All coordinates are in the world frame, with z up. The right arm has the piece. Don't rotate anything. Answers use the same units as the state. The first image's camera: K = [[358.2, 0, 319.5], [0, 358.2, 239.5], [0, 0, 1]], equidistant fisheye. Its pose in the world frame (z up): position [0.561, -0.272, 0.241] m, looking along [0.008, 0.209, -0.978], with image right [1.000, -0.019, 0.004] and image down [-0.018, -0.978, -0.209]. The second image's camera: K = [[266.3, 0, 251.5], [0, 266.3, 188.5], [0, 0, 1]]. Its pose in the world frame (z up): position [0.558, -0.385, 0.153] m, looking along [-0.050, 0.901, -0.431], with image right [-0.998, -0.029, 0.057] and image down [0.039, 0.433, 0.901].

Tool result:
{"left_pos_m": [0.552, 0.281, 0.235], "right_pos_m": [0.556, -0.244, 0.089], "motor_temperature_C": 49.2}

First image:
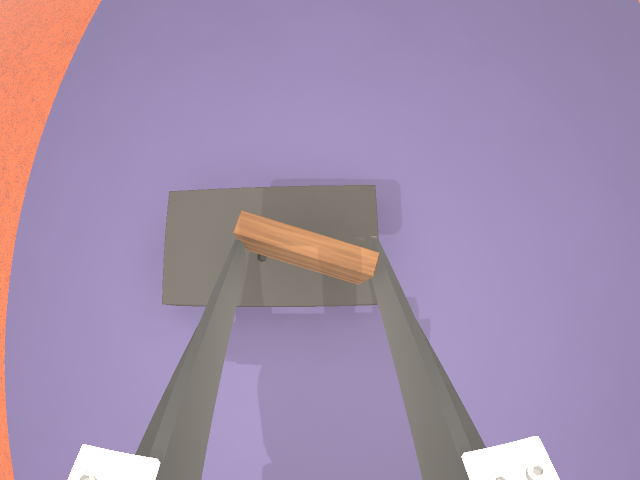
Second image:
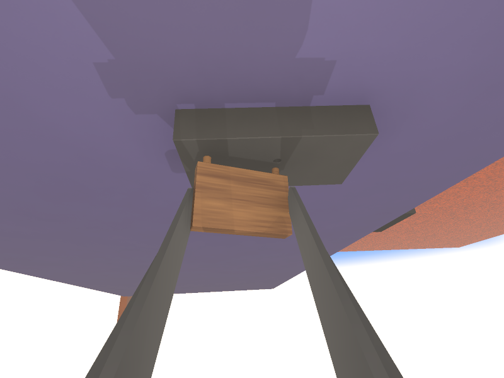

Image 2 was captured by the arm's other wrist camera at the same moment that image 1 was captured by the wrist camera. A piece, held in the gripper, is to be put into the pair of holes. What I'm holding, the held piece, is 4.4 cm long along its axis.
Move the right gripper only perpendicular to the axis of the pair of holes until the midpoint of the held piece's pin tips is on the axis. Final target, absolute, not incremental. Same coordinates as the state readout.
[0.556, -0.241, 0.089]
